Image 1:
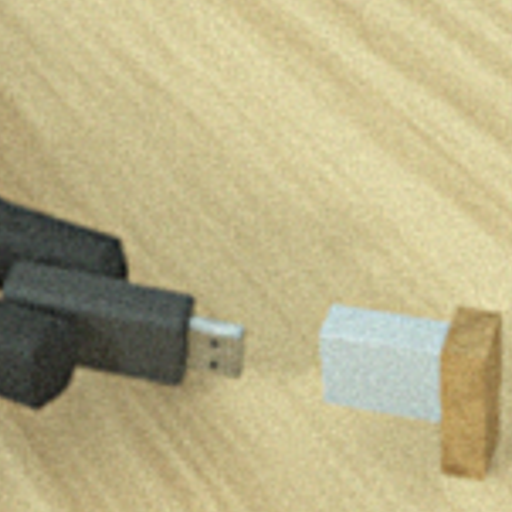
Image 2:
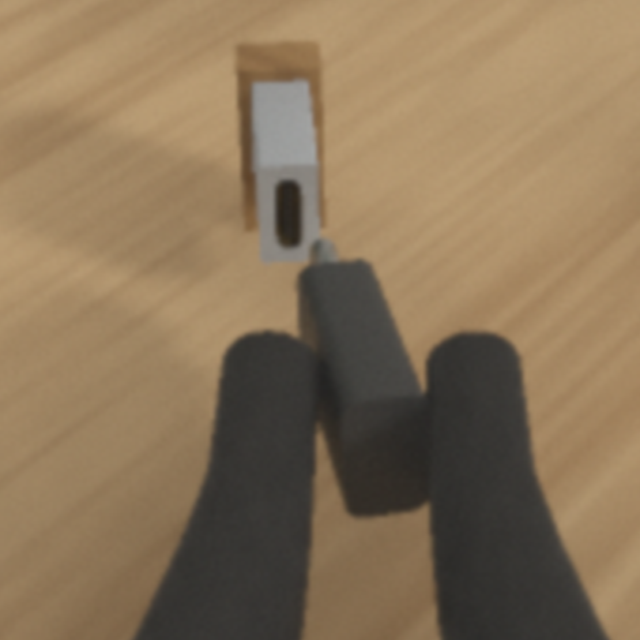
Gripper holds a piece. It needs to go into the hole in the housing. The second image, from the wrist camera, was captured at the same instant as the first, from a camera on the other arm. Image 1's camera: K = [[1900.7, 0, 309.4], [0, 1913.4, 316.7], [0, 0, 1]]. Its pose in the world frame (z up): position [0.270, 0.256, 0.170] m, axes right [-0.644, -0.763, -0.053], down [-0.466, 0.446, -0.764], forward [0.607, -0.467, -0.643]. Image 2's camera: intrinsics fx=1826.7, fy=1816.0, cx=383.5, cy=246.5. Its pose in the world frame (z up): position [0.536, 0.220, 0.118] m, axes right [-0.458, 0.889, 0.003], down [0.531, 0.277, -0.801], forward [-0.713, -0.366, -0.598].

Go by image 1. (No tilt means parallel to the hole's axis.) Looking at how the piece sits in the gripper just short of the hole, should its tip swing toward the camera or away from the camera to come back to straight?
Its tip should swing 10° toward the camera.
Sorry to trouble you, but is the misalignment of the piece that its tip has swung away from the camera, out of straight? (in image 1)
Yes
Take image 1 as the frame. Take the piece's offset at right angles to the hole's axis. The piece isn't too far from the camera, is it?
No, it isn't.
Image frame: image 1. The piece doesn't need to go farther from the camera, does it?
Yes, it does.
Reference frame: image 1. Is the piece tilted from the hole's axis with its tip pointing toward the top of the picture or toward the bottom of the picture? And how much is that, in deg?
Down, 2°
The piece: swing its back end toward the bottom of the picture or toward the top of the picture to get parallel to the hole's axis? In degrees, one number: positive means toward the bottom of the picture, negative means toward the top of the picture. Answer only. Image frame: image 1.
+2
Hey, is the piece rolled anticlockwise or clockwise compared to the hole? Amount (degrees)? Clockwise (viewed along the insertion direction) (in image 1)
0°
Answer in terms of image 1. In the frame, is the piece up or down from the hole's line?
It's down from the line in the frame.
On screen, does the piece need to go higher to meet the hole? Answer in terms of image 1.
Yes
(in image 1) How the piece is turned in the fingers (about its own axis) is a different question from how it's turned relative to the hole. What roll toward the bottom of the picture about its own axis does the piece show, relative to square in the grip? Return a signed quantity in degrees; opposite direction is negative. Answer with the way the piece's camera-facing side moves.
-1
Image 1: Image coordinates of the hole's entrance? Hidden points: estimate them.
(329, 353)
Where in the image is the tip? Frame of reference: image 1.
(242, 352)
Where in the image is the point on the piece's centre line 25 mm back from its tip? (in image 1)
(50, 314)
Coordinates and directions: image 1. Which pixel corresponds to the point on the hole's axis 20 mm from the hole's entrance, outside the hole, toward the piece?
(179, 329)
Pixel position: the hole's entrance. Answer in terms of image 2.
(288, 214)
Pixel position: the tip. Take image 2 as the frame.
(323, 275)
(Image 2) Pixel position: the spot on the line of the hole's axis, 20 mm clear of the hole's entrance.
(300, 343)
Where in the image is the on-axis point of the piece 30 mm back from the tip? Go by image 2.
(386, 457)
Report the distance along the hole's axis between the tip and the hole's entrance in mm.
11 mm
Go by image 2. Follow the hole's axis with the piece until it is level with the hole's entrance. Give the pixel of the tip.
(315, 210)
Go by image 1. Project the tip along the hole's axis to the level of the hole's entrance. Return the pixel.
(322, 365)
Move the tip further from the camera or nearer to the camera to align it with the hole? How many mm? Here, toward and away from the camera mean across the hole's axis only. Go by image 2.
0 mm
